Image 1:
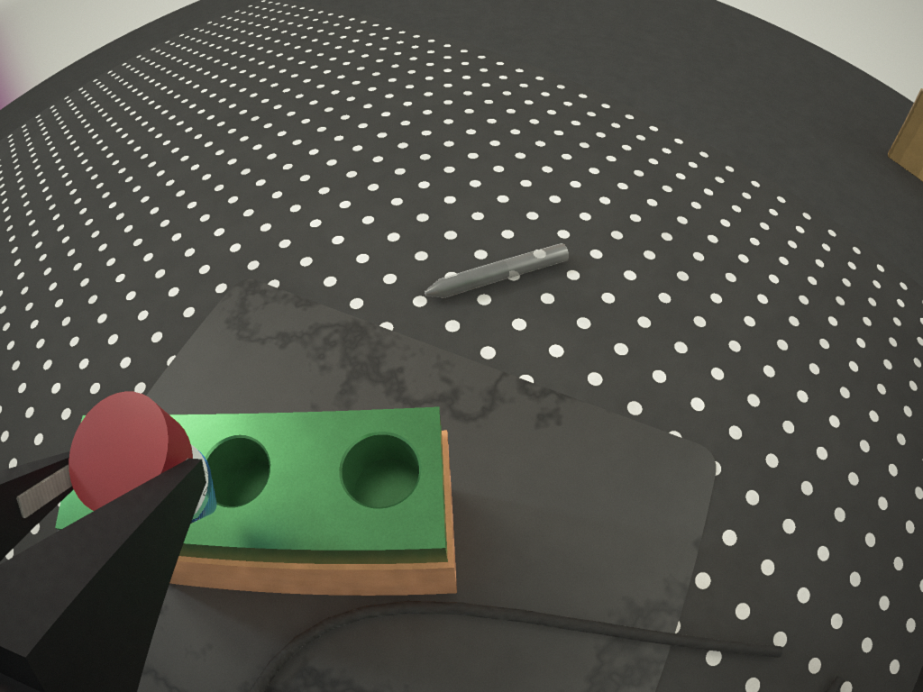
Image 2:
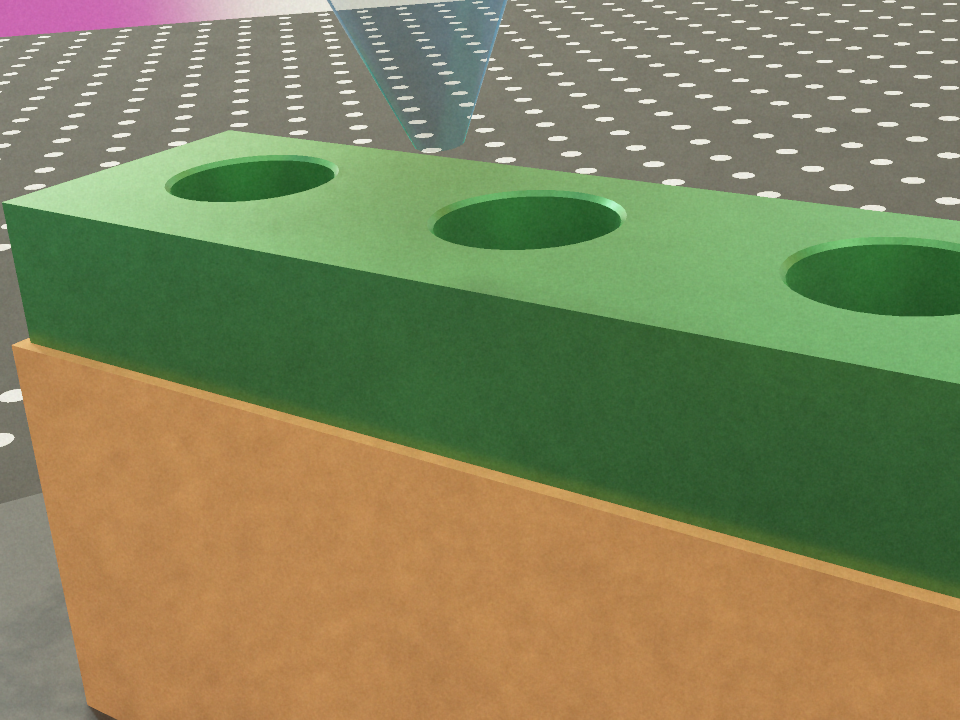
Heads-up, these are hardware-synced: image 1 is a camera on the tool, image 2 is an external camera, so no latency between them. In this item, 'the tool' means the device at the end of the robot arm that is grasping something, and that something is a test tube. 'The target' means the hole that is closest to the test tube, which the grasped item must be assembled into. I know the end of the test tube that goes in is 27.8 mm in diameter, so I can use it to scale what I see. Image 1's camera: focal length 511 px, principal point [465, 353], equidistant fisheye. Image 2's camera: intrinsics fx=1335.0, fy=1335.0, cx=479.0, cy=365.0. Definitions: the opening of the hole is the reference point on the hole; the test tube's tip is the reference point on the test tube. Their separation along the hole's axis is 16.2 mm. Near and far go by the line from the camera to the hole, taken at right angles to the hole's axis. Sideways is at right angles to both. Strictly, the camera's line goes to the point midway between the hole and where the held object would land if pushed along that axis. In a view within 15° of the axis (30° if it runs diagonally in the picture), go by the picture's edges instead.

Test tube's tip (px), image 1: [208, 505]
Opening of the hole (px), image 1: [234, 470]
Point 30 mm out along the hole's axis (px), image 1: [201, 437]
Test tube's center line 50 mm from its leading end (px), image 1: [128, 458]
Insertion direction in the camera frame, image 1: [0.00, 0.56, 0.83]
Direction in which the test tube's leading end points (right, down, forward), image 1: [0.00, 0.49, 0.87]
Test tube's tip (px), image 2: [439, 143]
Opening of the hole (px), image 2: [526, 217]
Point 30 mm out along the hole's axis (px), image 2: [517, 18]
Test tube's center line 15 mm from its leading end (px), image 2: [426, 35]
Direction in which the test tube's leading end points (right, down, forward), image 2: [0.10, 0.89, 0.45]
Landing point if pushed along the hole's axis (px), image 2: [447, 254]
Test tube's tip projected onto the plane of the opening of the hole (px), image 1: [226, 518]
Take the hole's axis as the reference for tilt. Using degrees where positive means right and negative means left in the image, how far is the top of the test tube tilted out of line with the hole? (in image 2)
-3°
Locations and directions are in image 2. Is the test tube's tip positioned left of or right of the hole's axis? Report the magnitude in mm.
Left, 12.0 mm
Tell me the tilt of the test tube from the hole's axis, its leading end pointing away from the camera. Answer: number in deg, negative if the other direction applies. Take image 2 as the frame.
4
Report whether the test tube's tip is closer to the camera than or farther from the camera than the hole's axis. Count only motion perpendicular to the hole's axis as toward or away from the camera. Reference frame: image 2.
Closer
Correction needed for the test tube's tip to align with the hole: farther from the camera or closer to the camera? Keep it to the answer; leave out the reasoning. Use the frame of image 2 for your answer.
Farther
